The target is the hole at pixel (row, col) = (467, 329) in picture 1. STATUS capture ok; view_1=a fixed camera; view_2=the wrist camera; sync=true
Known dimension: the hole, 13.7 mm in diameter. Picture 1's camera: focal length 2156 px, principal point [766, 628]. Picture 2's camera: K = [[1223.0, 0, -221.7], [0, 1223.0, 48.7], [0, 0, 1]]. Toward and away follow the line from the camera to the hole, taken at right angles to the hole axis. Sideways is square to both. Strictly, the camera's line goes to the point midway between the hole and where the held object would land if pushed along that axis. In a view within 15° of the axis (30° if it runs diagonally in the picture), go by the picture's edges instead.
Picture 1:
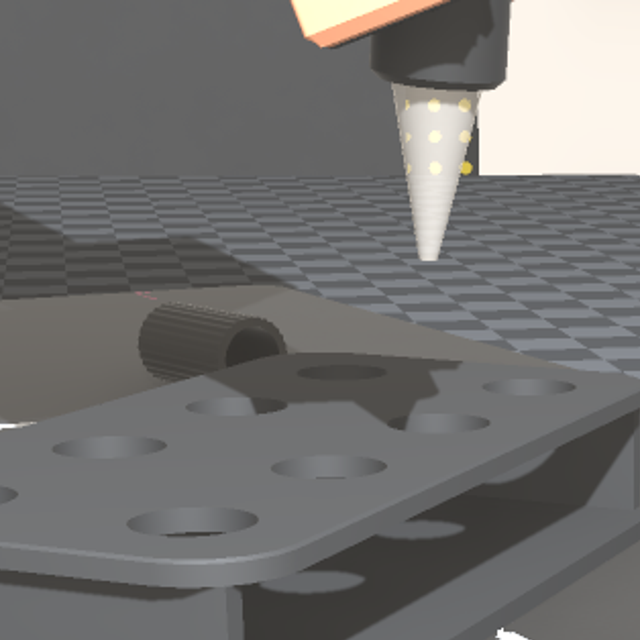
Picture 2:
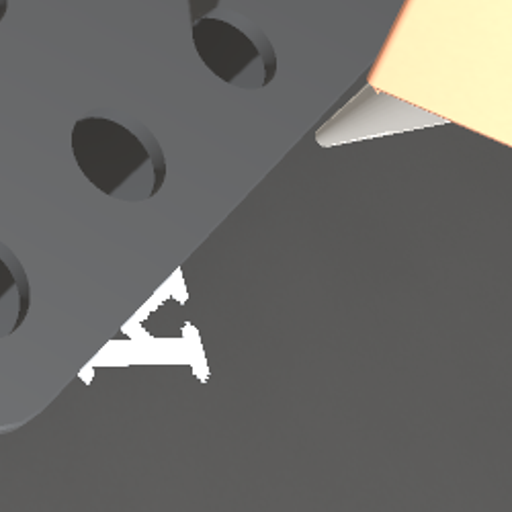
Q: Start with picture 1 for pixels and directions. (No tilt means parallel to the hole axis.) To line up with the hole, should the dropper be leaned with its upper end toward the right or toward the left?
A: Its upper end should be leaned toward the left.

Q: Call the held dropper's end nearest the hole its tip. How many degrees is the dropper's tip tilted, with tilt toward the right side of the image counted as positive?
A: -4°

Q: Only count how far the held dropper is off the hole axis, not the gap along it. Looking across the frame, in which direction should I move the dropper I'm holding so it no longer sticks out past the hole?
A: To the left.

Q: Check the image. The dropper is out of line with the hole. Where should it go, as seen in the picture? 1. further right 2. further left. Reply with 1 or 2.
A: 2

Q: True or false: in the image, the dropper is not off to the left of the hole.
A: True

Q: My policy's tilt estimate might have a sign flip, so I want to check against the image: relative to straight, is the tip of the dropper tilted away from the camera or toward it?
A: The tip is tilted away from the camera.

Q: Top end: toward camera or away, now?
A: toward

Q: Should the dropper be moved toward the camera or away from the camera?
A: away from the camera

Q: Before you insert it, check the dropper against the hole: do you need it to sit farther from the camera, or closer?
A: Farther

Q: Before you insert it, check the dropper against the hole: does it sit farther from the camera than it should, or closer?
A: Closer
